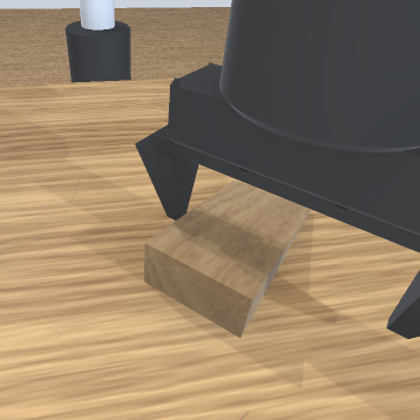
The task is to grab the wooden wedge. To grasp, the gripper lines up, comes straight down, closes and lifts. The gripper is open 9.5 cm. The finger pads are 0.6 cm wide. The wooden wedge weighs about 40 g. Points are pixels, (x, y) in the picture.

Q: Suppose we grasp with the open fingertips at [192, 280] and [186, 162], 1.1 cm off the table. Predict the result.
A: A finger hits the wooden wedge on the way in.
